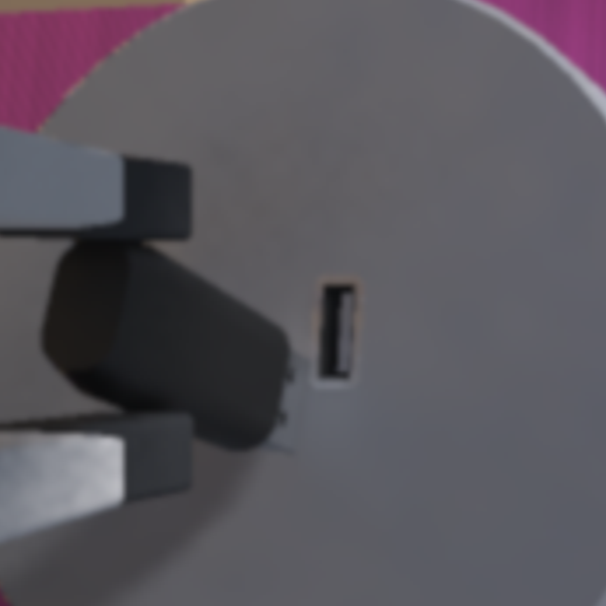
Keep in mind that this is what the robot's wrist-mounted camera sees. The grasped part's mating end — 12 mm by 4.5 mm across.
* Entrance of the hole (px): (336, 332)
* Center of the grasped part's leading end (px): (288, 405)
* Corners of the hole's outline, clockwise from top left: (322, 283), (356, 283), (350, 380), (316, 380)
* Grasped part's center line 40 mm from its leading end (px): (132, 326)
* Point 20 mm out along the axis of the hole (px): (254, 315)
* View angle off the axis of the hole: 28°
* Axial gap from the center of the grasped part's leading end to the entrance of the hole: 1.2 mm
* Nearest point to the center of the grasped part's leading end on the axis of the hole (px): (331, 331)
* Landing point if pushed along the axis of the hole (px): (292, 405)
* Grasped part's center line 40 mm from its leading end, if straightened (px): (89, 386)

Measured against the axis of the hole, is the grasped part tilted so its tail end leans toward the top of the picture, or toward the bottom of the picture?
Up

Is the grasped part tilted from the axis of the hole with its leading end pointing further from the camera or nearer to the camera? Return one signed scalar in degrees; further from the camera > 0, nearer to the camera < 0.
5

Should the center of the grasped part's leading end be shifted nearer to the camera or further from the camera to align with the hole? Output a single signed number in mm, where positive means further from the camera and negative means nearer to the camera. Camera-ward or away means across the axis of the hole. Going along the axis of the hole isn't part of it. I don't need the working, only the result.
-4.3

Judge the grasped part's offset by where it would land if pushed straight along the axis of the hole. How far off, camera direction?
4.3 mm too far from the camera.

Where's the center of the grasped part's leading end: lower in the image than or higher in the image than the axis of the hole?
Lower

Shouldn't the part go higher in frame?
Yes

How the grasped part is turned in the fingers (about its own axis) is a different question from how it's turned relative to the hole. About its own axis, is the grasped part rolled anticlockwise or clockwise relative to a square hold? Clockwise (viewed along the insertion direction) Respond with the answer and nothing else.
Clockwise
